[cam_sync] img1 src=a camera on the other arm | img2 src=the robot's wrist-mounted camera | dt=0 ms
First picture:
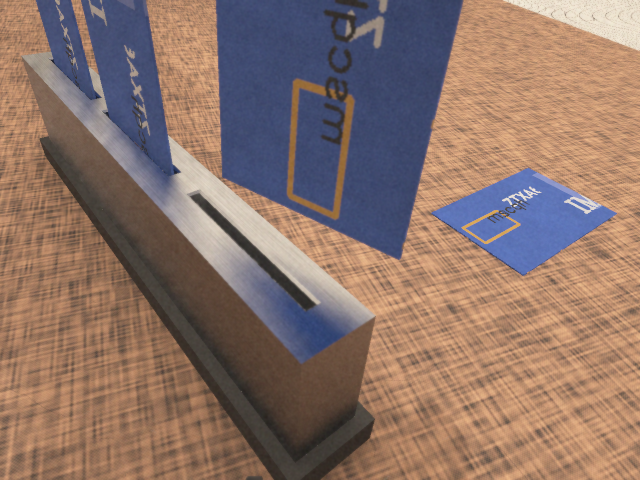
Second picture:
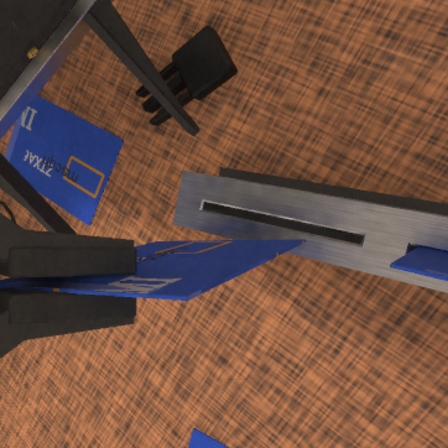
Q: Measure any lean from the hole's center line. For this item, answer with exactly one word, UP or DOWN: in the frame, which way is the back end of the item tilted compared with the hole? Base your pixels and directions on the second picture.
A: DOWN
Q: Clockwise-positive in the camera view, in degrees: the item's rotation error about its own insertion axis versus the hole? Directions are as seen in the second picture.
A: -14°
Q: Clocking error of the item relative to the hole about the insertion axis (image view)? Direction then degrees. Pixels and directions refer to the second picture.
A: CCW 14 deg
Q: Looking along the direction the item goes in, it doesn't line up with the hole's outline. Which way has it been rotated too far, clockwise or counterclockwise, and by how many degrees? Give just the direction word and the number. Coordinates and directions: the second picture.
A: counterclockwise 14
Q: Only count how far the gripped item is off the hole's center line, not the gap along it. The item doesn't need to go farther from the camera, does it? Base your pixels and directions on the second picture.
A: No, it doesn't.
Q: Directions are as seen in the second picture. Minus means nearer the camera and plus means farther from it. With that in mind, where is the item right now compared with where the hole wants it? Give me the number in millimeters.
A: +14 mm
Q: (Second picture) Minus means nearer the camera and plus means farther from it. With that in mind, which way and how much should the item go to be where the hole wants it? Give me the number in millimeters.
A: -14 mm
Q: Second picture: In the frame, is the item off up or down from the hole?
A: down
